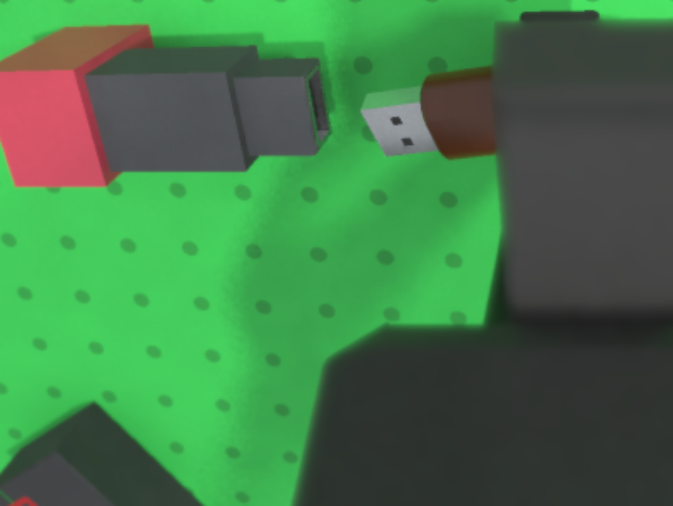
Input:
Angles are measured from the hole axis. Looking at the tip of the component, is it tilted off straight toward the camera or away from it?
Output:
Away
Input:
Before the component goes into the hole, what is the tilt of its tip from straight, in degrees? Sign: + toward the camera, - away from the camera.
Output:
-8°
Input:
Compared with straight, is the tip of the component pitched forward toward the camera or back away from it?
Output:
The tip is pitched back away from the camera.
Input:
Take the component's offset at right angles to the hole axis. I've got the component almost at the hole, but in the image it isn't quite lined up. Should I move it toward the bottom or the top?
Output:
top
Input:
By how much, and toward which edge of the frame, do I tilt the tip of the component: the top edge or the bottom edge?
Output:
6° toward the top edge
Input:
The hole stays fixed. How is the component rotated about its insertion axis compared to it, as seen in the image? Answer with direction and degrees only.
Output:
counterclockwise 18 degrees
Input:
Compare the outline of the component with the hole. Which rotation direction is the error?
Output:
Counterclockwise
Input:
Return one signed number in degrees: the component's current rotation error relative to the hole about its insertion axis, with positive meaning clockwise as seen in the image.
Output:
-18
